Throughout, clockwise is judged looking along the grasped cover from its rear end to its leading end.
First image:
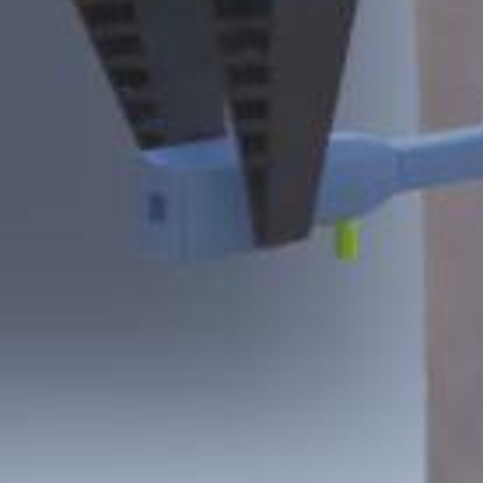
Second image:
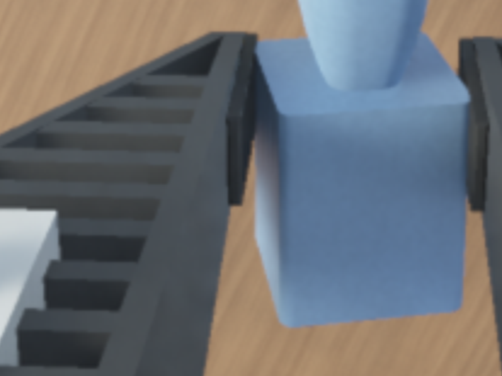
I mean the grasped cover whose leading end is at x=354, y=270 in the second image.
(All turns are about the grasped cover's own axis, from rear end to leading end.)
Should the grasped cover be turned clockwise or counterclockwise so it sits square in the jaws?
clockwise
